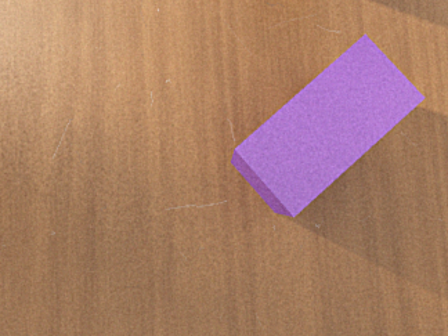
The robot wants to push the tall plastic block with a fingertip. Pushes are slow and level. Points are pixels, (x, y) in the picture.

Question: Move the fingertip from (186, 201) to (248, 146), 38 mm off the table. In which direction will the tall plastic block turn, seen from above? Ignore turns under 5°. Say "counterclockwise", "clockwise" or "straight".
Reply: clockwise
